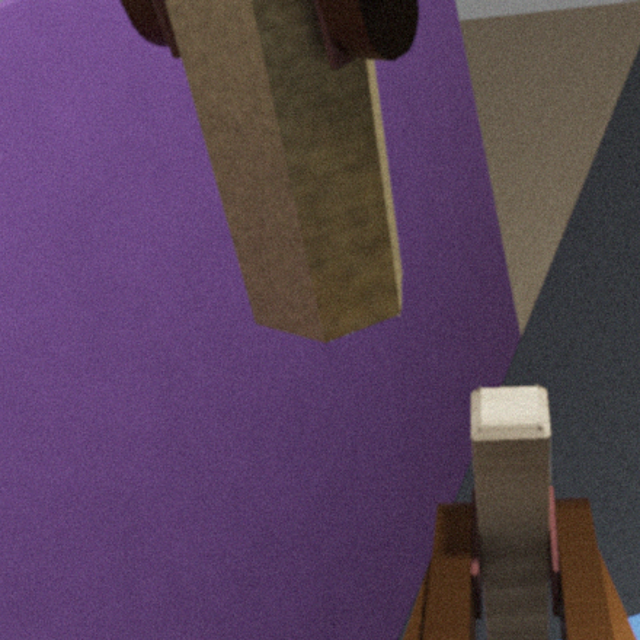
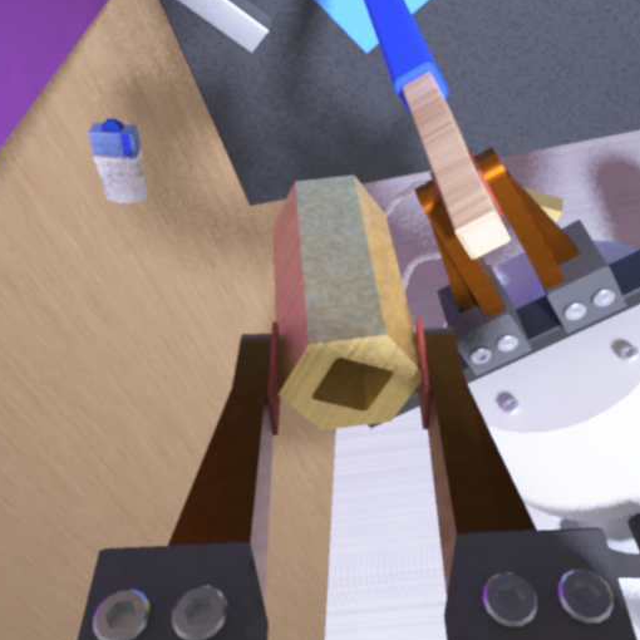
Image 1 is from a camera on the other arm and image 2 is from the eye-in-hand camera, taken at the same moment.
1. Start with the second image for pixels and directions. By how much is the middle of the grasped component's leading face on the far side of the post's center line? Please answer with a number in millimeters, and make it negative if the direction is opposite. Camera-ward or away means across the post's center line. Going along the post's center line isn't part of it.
-17.1
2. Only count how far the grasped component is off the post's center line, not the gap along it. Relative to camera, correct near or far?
Far
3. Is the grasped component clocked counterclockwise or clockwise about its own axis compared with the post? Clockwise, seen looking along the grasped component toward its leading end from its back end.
counterclockwise
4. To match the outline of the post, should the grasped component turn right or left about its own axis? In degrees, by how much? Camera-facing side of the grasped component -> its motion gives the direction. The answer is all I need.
right, 33 degrees
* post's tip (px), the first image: [509, 405]
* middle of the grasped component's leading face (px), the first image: [332, 298]
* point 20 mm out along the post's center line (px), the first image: [504, 259]
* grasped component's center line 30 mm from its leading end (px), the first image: [288, 81]
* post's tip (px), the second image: [484, 239]
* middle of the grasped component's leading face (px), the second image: [328, 219]
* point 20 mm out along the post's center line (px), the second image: [510, 300]
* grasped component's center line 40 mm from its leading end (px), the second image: [349, 362]
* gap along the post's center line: 1.0 mm
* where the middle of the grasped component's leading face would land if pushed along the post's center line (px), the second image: [328, 216]
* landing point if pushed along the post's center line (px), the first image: [333, 304]
